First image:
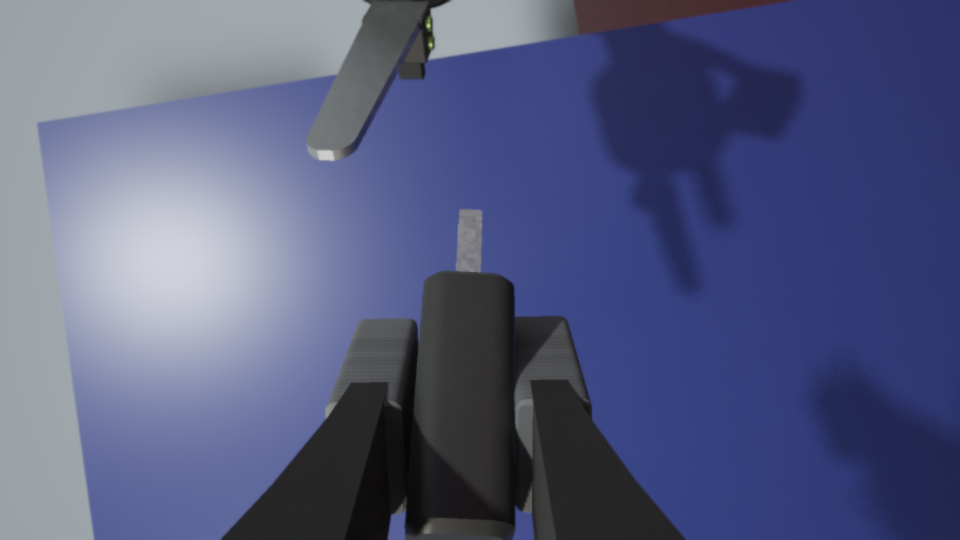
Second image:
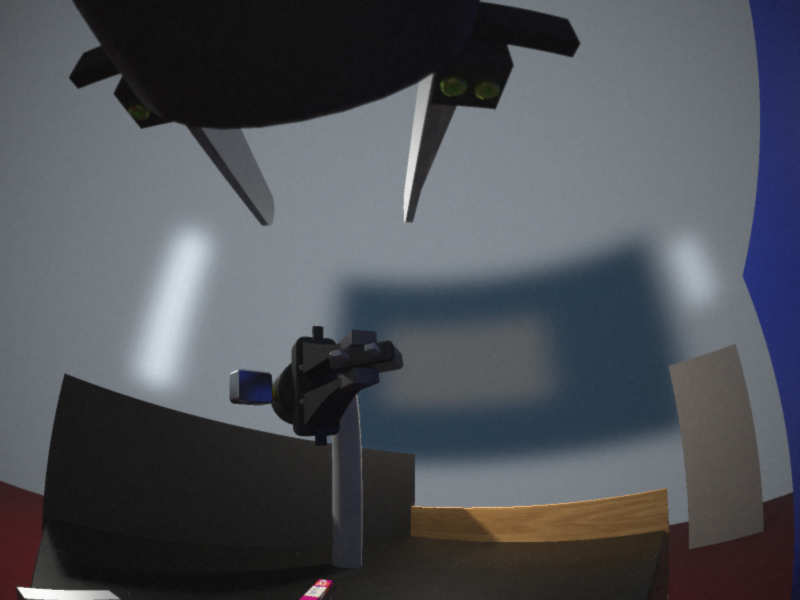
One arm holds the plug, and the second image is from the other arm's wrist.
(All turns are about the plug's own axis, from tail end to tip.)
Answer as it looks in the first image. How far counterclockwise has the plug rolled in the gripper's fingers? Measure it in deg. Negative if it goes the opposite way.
-4
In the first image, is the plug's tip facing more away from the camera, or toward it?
Away
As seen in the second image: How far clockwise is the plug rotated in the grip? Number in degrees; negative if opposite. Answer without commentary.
-4
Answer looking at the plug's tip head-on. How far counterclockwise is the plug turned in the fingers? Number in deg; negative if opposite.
4
